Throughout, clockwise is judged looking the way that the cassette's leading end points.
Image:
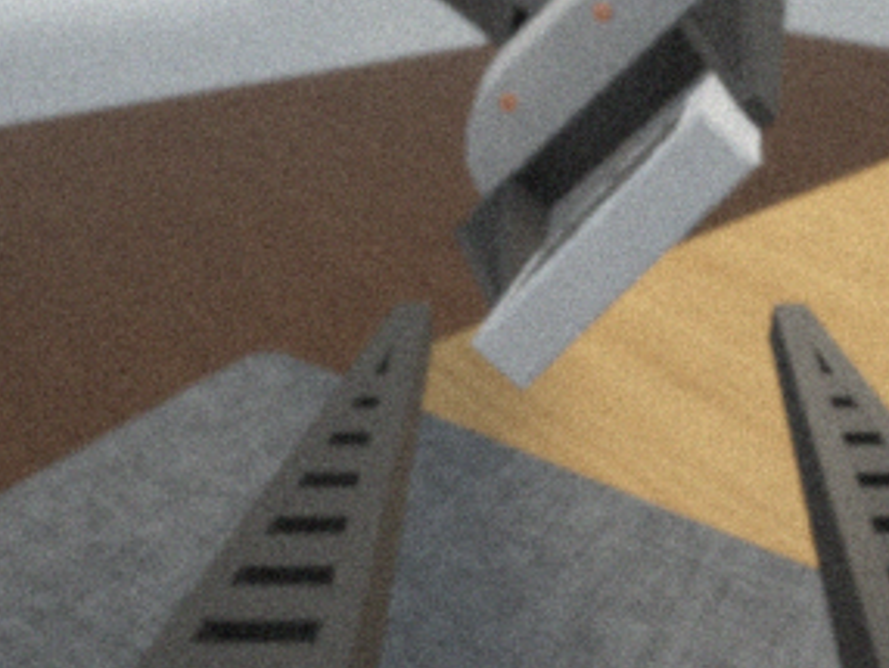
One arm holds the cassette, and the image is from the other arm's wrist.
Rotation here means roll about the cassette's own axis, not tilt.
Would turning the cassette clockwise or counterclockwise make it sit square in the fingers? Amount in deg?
4 degrees counterclockwise
